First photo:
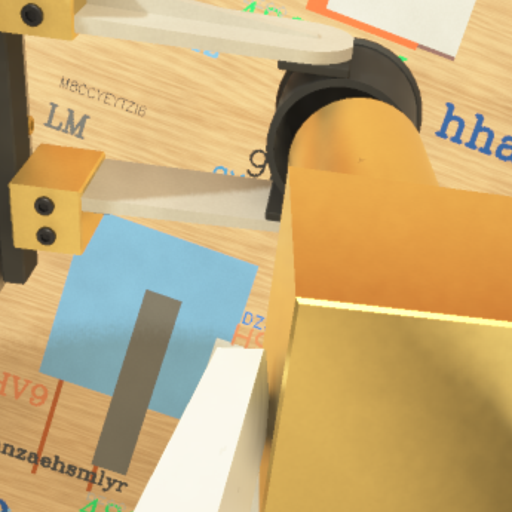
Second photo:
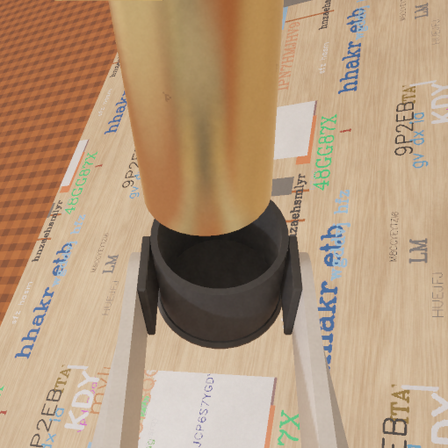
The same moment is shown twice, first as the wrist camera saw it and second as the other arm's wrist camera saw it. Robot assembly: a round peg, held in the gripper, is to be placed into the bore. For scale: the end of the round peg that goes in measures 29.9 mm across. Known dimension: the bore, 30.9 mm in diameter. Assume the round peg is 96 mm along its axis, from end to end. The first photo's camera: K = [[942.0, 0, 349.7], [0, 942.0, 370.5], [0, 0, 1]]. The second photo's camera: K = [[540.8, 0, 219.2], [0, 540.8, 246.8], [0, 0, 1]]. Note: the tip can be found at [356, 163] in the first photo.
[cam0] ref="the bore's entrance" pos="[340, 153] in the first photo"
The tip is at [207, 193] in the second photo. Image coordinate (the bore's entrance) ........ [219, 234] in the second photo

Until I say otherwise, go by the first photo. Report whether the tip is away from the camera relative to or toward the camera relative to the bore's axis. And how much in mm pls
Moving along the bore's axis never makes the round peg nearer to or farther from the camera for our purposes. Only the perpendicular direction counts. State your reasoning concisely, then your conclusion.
The first photo: tip at [356, 163], bore at [340, 153]
The second photo: tip at [207, 193], bore at [219, 234]
Let g be the gap along the axis, d the offset away from the first photo's camera, and s the offset to the right in the first photo
s ≈ 3.9 mm
In the first photo it looks 1.3 mm out along the axis: 0.37 g + 0.93 d - 0.02 s = 1.3
In the second photo it looks 9.6 mm out along the axis: 0.57 g - 0.04 d + 0.82 s = 9.6
Solving: g = 11.0 mm, d = -2.9 mm
Final answer: 2.9 mm toward

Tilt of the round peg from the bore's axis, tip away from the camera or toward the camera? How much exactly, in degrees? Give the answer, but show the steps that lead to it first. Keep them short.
Tip at [356, 163]
50 mm back along its center line: [379, 271]
If it were straight, that would be at [338, 272]
The difference has a component of 7.2 px toward the camera
At about 5.07 px/mm, that's 7.2 / 5.07 = 1.4 mm
Its back end leans asin(1.4 / 50) = 2° that way, so its tip points away from the camera
Final answer: 2 degrees away

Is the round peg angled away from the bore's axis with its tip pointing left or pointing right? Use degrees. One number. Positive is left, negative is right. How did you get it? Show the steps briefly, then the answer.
Tip at [356, 163]
50 mm back along its center line: [379, 271]
If it were straight, that would be at [338, 272]
The difference has a component of 40.0 px right
At about 5.73 px/mm, that's 40.0 / 5.73 = 7.0 mm
Its back end leans asin(7.0 / 50) = 8° that way, so its tip points left
Final answer: 8
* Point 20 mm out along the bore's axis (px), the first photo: [333, 188]
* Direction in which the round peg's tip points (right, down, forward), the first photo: [-0.07, -0.56, 0.83]
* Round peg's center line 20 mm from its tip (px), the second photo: [203, 122]
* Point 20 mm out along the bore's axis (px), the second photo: [219, 181]
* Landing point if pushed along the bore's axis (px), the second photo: [208, 220]
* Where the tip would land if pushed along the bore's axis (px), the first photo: [359, 145]
